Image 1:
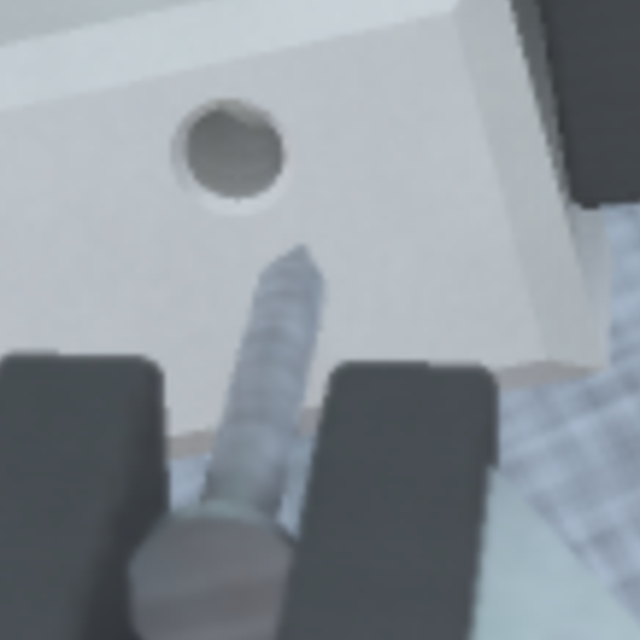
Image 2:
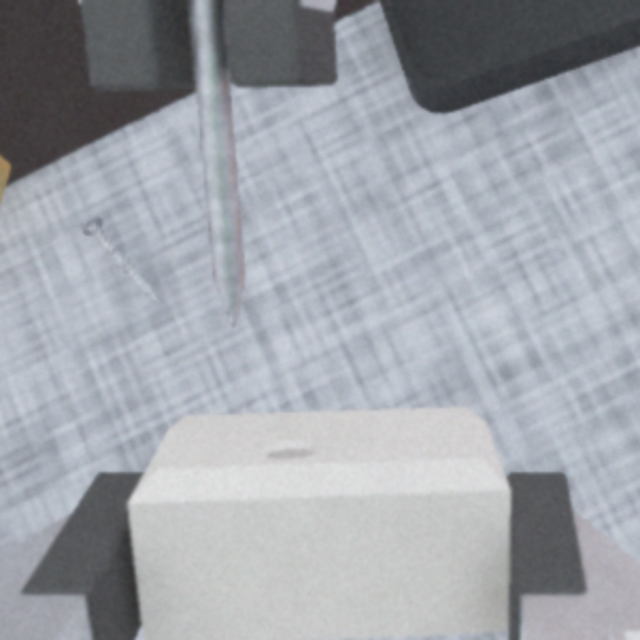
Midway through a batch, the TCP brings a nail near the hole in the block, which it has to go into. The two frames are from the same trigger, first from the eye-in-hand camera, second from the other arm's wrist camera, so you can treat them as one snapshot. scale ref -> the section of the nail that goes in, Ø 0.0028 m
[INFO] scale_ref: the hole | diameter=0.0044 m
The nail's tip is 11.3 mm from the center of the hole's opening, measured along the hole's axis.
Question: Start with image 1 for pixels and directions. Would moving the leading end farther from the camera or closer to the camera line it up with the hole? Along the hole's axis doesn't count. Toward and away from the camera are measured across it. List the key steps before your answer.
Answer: Image 1: leading end at (301, 248), hole at (233, 158)
Image 2: leading end at (233, 326), hole at (289, 449)
Let g be the gap along the axis, d the offset away from image 1's camera, and s the offset to the right in image 1
s ≈ 3.9 mm
In image 1 it looks 2.6 mm out along the axis: 0.38 g + 0.92 d - 0.03 s = 2.6
In image 2 it looks 11.1 mm out along the axis: 0.96 g + 0.24 d + 0.17 s = 11.1
Solving: g = 11.3 mm, d = -1.7 mm
Answer: farther
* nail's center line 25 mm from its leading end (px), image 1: (233, 532)
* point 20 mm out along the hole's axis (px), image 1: (169, 342)
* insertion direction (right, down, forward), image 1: [0.03, -0.47, 0.88]
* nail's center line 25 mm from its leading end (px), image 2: (207, 17)
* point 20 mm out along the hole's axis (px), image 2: (275, 224)
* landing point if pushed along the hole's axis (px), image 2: (243, 449)
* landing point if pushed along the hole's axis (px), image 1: (328, 150)
